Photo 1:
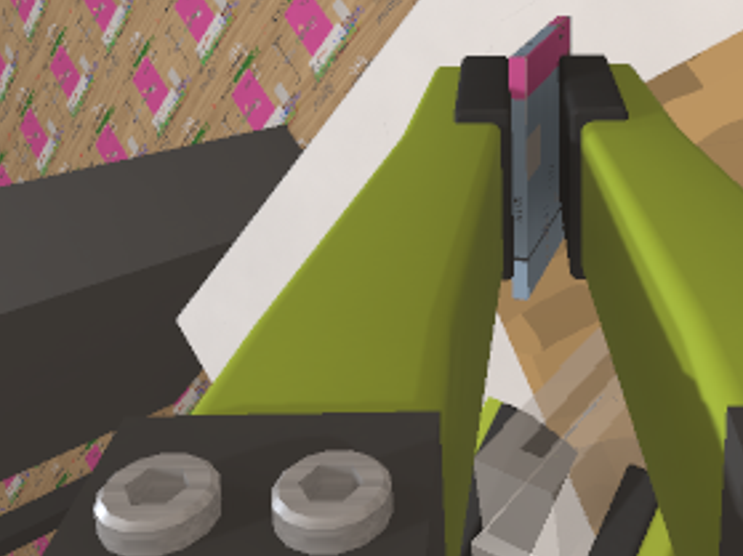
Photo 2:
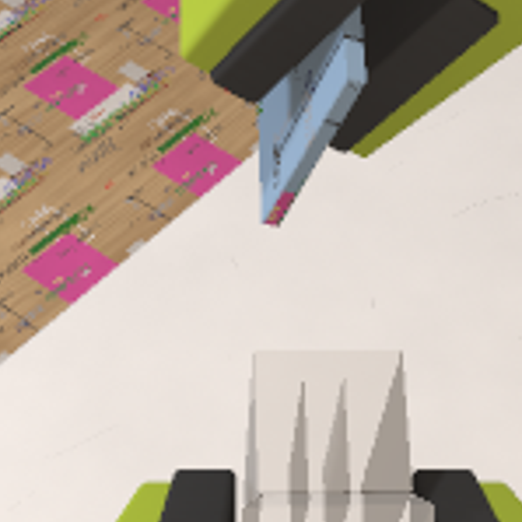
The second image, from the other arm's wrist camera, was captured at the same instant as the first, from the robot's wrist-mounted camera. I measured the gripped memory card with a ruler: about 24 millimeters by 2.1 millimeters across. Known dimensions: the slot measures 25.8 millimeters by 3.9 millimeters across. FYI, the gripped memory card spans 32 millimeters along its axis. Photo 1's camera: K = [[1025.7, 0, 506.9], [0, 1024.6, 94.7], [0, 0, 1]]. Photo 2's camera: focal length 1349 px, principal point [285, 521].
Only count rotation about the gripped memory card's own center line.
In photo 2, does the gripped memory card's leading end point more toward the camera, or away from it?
toward

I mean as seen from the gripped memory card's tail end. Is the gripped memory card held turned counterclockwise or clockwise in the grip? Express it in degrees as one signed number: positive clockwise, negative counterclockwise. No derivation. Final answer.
17
